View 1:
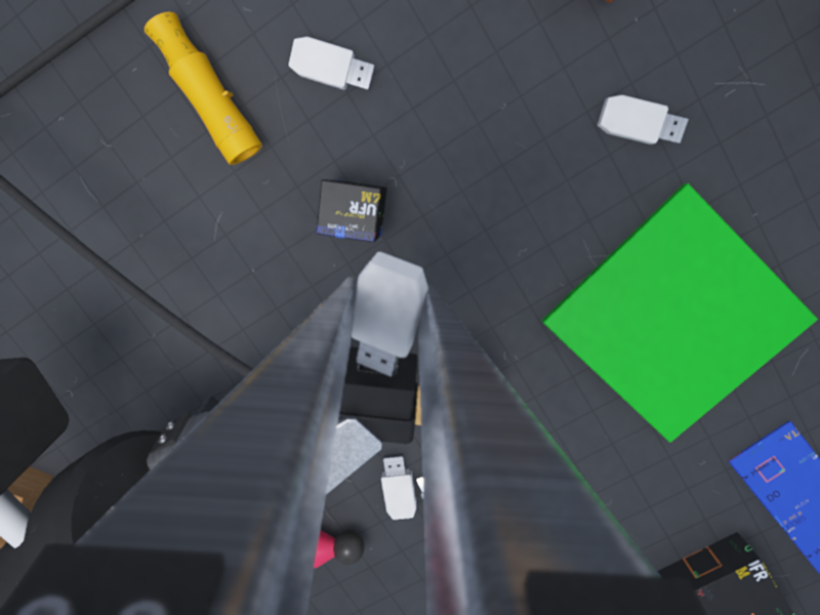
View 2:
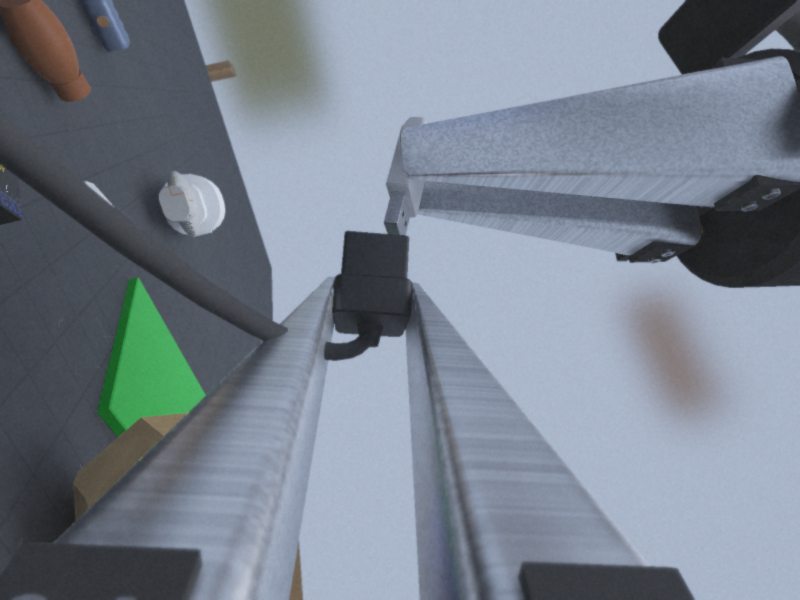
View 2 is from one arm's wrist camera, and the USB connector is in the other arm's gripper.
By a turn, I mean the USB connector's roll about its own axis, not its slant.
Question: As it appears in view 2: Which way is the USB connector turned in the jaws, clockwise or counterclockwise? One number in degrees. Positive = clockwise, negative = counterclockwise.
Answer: -19
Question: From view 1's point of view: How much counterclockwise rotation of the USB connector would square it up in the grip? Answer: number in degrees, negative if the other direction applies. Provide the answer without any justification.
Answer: 19
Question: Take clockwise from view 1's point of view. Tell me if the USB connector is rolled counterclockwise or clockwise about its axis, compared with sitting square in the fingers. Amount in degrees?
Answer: 19° clockwise
